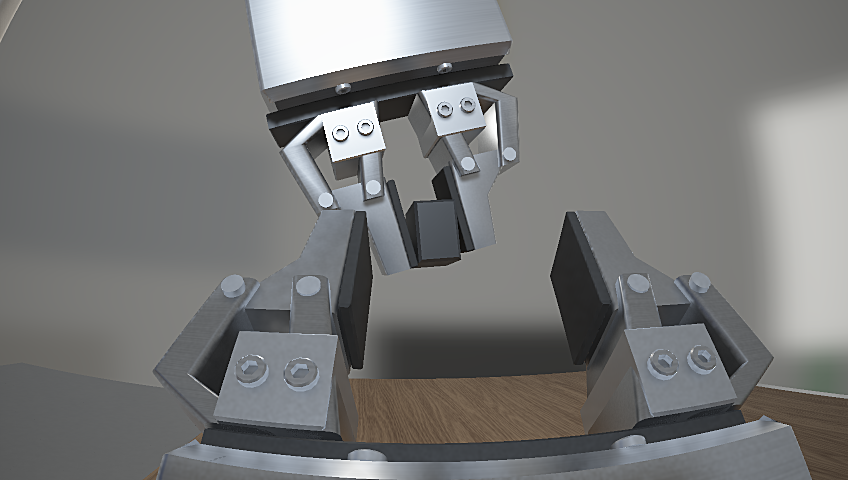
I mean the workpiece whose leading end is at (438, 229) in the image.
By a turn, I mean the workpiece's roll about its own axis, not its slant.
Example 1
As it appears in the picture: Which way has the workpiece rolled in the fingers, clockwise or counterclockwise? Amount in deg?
clockwise, 12 degrees
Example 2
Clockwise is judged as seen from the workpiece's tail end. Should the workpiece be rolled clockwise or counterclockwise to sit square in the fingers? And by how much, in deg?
clockwise, 12 degrees
